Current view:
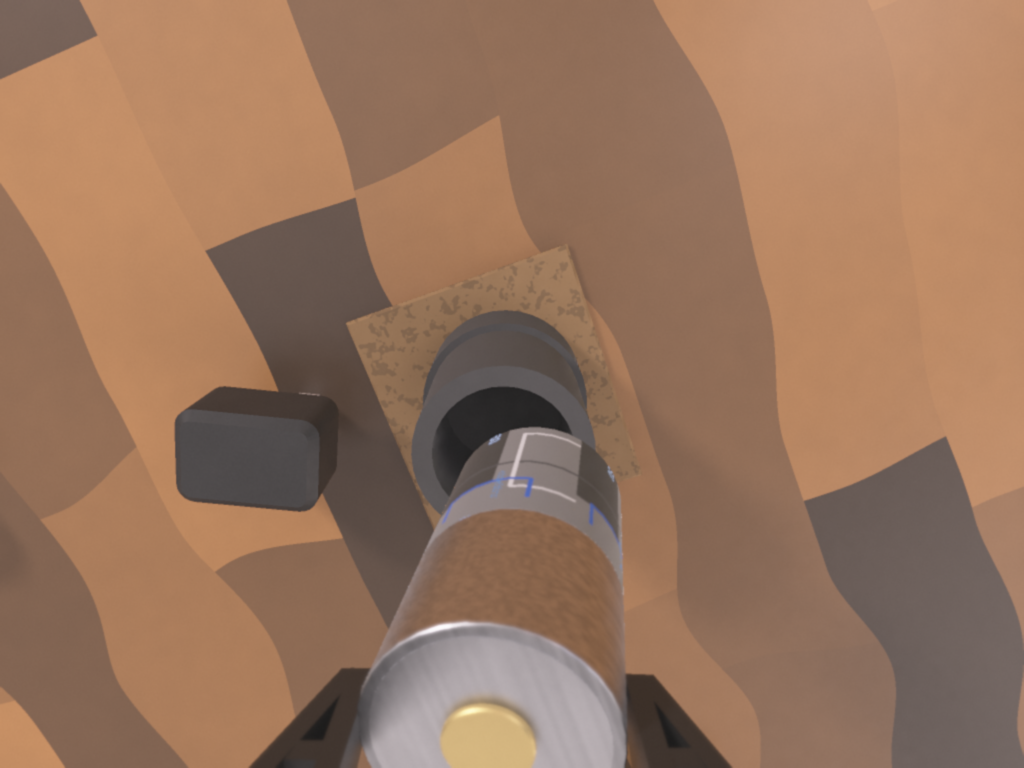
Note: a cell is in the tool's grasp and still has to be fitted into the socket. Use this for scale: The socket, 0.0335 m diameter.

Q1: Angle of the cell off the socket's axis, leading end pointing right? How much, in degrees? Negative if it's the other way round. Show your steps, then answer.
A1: Leading end at [537, 503]
50 mm back along its center line: [501, 677]
If it were straight, that would be at [551, 665]
The difference has a component of 49.4 px left
At about 7.49 px/mm, that's 49.4 / 7.49 = 6.6 mm
Its tail end leans asin(6.6 / 50) = 8° that way, so its leading end points right
So: 8
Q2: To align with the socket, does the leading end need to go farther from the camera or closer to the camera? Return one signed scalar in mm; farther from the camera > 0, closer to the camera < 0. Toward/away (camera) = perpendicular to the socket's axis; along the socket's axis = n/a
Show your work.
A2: Leading end at [537, 503], socket at [503, 455]
Gap along the axis ≈ 25.1 mm
Pushed straight in, it lands at [533, 457]
Its miss has a component of 2.7 px farther from the camera
Scale that way ≈ 4.01 px/mm
Offset = 2.7 / 4.01 = 0.7 mm
So: -0.7
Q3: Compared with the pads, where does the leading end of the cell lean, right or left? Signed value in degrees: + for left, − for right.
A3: -7
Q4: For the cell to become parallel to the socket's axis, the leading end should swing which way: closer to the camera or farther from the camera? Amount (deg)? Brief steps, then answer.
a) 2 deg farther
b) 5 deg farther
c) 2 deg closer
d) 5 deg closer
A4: Leading end at [537, 503]
50 mm back along its center line: [501, 677]
If it were straight, that would be at [551, 665]
The difference has a component of 12.9 px farther from the camera
At about 6.36 px/mm, that's 12.9 / 6.36 = 2.0 mm
Its tail end leans asin(2.0 / 50) = 2° that way, so its leading end points closer to the camera
So: a
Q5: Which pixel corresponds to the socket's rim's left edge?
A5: [432, 457]
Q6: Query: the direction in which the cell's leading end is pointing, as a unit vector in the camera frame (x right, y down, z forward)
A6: [0.13, -0.32, 0.94]
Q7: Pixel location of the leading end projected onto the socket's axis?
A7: [502, 501]
